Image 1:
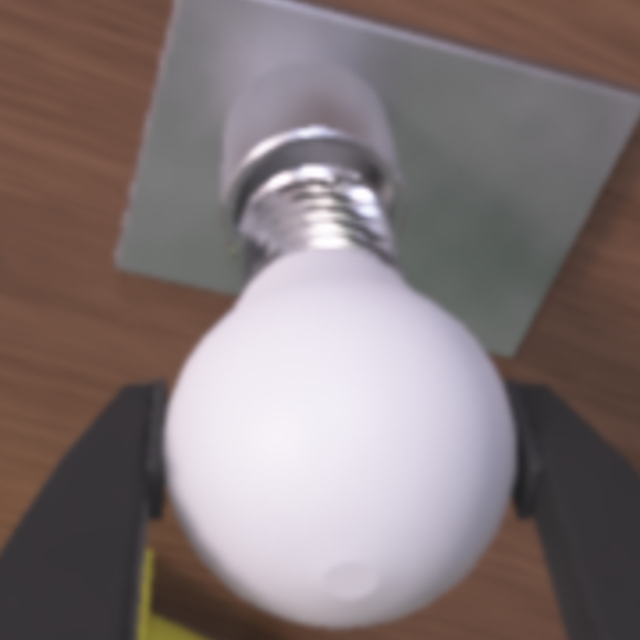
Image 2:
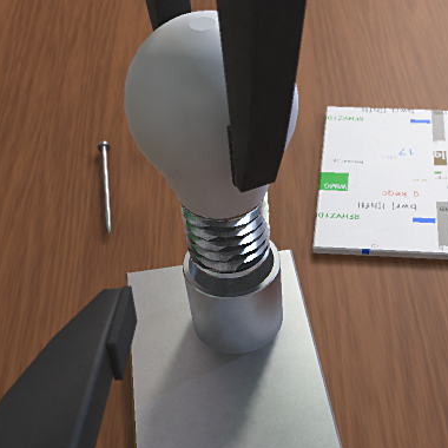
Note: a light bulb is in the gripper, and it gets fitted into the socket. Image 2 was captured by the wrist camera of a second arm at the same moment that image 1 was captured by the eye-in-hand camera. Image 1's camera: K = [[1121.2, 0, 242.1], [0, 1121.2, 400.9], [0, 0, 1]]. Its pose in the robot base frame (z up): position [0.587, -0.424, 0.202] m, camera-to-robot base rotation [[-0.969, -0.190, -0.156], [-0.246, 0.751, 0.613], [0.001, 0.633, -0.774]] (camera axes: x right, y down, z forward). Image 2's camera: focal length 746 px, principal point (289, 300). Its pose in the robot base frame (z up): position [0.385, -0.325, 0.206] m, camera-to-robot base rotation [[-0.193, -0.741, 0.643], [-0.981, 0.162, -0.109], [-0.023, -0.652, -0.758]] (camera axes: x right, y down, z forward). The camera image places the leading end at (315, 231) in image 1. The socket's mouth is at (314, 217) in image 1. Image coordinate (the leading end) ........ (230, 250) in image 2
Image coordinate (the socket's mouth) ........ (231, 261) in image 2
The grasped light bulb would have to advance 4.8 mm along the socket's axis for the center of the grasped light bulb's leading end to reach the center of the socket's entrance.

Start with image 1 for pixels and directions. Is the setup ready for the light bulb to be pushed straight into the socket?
Yes. It's lined up and straight, so guide it straight in.

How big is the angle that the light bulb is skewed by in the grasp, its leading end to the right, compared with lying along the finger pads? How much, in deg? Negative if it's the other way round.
-0.1

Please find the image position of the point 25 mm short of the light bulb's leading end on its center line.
(324, 318)

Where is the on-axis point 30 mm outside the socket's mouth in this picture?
(324, 319)

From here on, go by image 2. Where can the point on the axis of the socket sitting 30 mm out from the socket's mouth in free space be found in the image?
(222, 189)

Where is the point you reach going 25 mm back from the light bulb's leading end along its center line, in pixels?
(222, 189)

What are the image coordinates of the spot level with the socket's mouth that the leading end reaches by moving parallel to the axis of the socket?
(231, 261)

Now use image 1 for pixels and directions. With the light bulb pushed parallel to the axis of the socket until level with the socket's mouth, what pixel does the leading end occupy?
(314, 217)

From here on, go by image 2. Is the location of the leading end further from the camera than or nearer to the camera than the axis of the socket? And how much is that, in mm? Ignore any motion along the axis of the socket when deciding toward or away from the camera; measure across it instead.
0 mm
